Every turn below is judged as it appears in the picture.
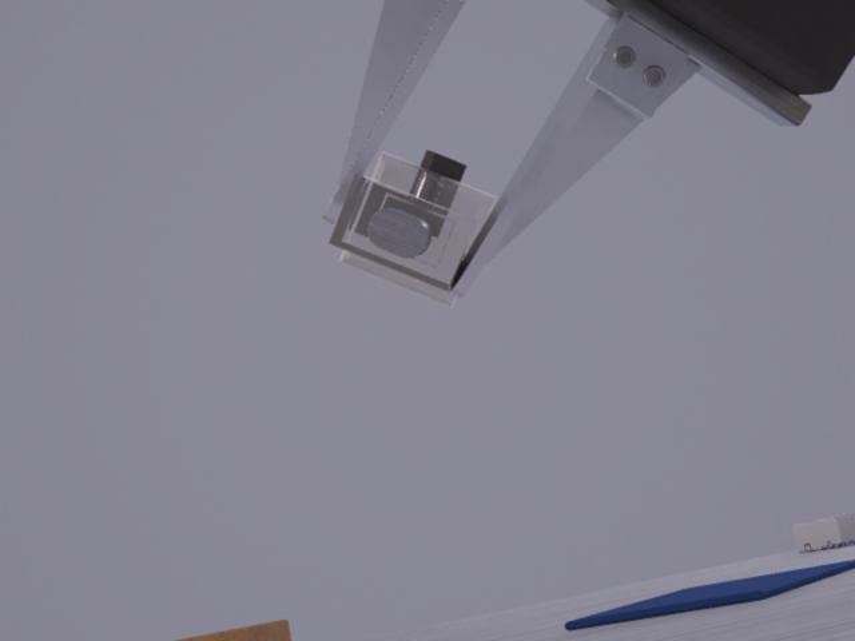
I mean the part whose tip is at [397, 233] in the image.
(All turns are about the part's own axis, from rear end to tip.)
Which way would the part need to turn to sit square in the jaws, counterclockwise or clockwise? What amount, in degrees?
clockwise, 9.2 degrees
